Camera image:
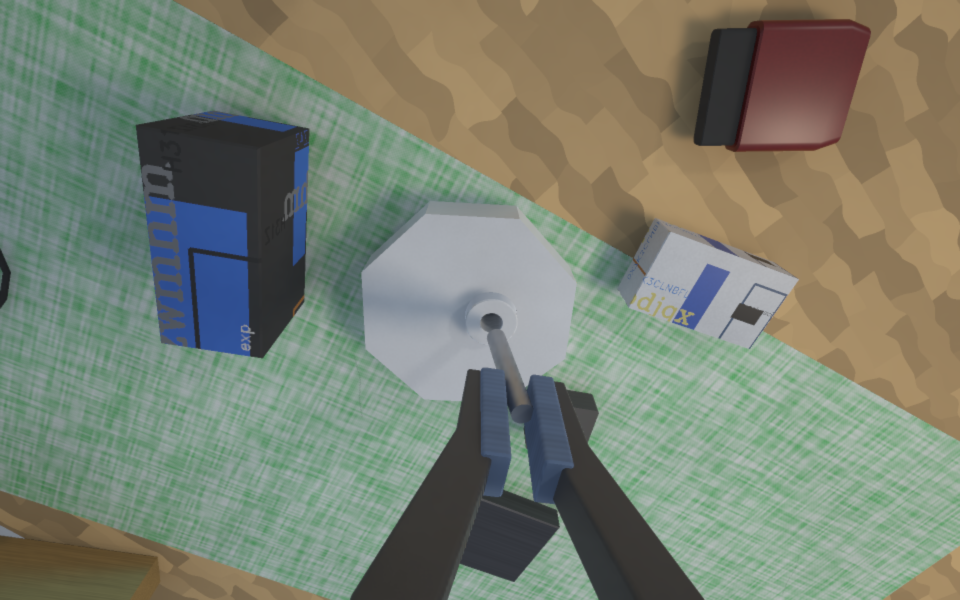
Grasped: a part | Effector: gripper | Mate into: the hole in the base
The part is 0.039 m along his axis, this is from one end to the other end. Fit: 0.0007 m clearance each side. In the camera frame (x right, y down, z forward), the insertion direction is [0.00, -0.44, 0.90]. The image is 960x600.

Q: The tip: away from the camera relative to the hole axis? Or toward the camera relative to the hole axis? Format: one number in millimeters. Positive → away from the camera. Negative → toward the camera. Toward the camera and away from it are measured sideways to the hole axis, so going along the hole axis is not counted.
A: 1.2

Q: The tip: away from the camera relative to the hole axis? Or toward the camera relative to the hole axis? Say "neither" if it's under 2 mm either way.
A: neither

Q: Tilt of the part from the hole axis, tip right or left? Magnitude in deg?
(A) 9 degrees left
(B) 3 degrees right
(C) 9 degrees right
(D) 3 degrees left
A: A

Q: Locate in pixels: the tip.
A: [495, 337]

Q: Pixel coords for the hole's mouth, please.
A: [491, 323]

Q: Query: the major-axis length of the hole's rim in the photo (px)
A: 22

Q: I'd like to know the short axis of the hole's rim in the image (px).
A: 19

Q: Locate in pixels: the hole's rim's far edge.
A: [491, 332]

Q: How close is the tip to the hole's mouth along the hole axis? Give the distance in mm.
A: 7.3 mm

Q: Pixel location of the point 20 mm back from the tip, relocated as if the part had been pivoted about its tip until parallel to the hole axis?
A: [497, 372]

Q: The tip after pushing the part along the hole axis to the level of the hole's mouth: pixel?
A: [495, 326]
